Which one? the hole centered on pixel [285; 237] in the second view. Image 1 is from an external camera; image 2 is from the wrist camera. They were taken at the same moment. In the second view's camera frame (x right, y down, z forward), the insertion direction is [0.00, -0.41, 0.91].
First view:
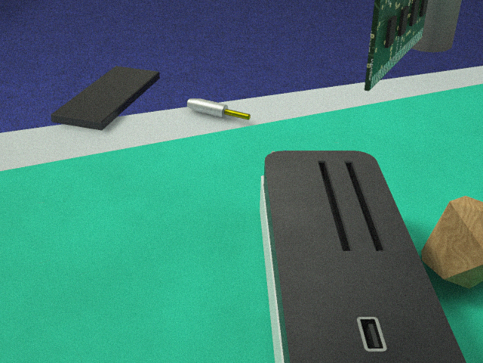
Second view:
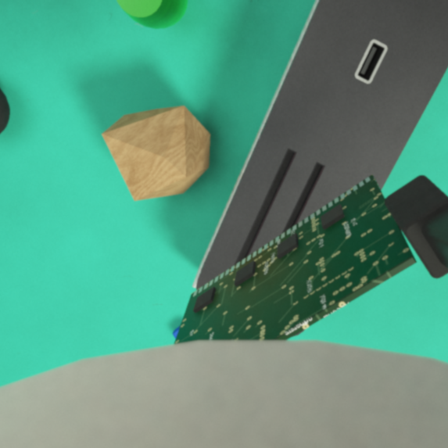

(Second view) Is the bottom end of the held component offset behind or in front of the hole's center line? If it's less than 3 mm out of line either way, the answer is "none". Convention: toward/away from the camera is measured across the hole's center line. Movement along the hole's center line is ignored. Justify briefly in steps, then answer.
The second view: leading end at (278, 238), hole at (285, 237)
The first view: leading end at (396, 60), hole at (333, 200)
Let g be the gap along the axis, d the offset away from the second view's camera, and s the offset to the right in the second view
s ≈ -2.2 mm
In the second view it looks 0.4 mm out along the axis: 0.31 g + 0.95 d + 0.01 s = 0.4
In the first view it looks 48.0 mm out along the axis: 0.84 g + 0.43 d - 0.35 s = 48.0
Solving: g = 67.2 mm, d = -21.5 mm
So: in front
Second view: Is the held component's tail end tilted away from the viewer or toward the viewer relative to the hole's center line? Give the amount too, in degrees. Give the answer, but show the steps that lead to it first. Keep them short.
If it were straight, the held component would be seen about 18° from end-on
It's seen about 21° from end-on
Its tail end leans 21 - 18 = 3° away from the viewer, so its leading end points toward the viewer
So: away, 3 degrees
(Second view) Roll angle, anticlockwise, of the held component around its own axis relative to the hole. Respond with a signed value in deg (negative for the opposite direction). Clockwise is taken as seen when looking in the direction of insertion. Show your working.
Across its leading end, its midline runs from (195, 293) to (370, 178)
Matched to the hole, that would run from (237, 322) to (327, 140)
So it's rolled about 30° clockwise
So: -30
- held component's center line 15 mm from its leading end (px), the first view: (403, 14)
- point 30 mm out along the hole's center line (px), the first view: (340, 136)
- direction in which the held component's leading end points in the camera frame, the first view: [-0.01, 0.87, 0.49]
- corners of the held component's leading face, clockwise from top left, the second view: (194, 291), (368, 176), (371, 181), (197, 295)
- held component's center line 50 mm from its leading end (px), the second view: (274, 323)
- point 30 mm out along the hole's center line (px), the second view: (285, 262)
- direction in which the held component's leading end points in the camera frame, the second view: [0.02, -0.45, 0.89]
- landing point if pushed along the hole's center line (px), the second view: (278, 185)
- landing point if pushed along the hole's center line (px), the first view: (370, 227)
